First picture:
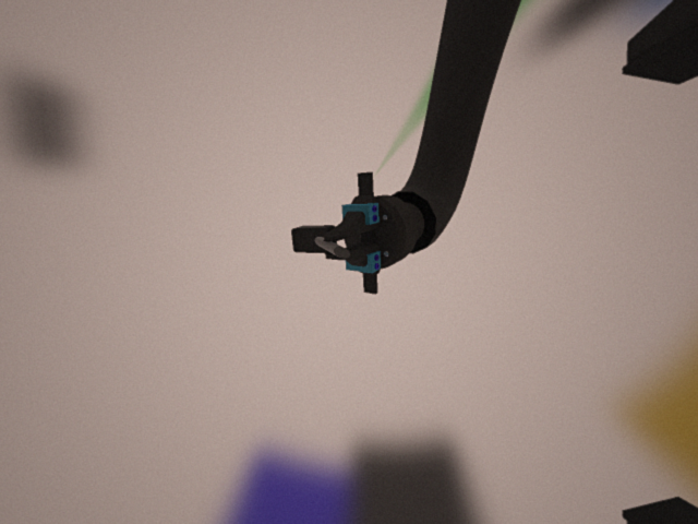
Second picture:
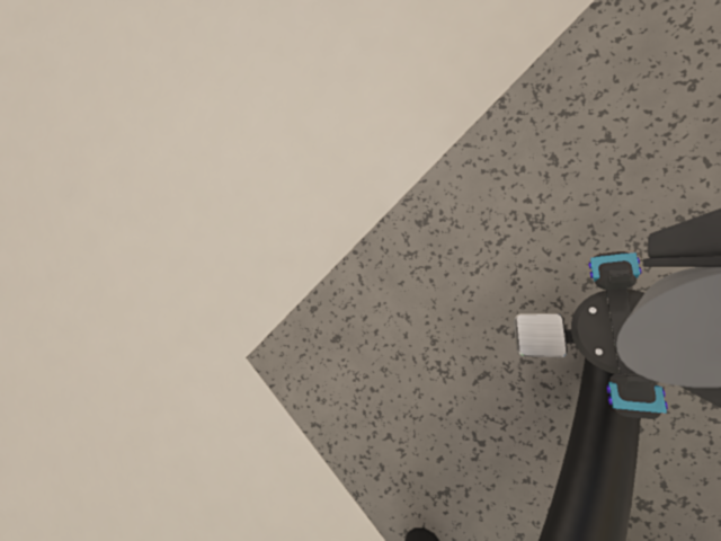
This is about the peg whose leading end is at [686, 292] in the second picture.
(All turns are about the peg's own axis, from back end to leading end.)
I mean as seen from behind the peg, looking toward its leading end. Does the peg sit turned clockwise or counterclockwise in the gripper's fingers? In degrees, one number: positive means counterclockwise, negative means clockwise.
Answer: 30
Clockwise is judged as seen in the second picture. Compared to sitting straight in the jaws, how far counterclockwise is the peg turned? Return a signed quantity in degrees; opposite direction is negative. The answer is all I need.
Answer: 30
